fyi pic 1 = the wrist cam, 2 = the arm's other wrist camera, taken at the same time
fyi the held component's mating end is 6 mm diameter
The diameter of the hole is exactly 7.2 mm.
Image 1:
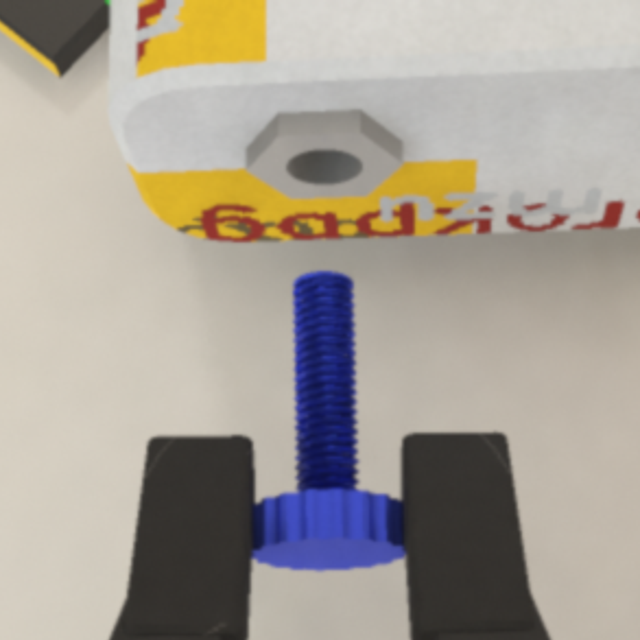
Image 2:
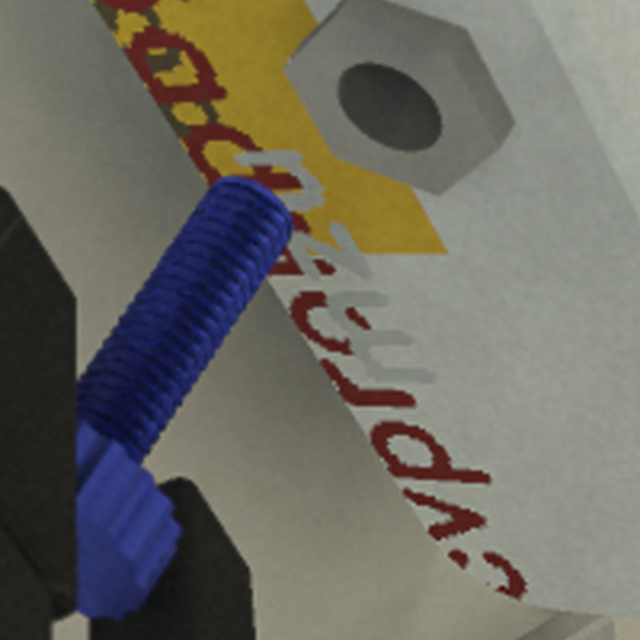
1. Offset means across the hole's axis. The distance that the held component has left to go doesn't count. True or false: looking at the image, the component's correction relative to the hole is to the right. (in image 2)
True

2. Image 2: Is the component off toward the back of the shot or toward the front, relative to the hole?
Toward the back

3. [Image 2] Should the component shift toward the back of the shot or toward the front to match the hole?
Toward the front

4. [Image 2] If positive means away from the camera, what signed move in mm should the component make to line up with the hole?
-3 mm
